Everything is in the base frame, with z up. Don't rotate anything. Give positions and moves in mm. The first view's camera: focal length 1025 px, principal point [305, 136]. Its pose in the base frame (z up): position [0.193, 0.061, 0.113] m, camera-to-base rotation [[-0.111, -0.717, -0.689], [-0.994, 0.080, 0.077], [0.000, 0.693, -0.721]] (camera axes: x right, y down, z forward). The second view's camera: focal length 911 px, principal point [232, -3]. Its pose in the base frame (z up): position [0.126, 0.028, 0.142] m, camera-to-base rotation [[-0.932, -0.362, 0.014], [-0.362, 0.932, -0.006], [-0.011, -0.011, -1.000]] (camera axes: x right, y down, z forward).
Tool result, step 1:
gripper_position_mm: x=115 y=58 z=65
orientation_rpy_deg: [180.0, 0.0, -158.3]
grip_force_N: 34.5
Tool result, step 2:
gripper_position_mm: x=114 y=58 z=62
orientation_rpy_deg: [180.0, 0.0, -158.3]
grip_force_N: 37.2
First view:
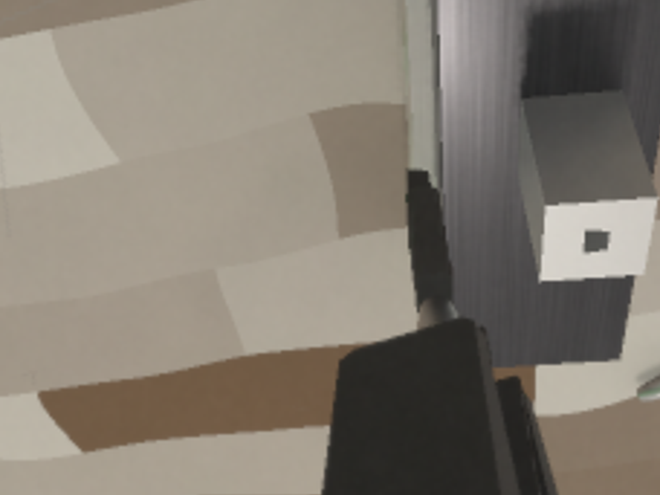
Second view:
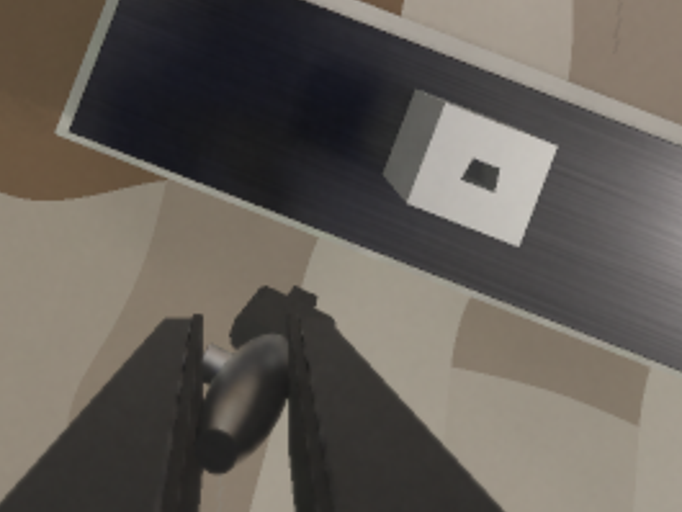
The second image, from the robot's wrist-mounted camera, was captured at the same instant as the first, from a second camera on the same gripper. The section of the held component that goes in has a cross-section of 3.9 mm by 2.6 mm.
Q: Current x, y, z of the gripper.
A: x=114 y=58 z=62
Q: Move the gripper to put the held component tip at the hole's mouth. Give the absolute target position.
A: x=99 y=36 z=60
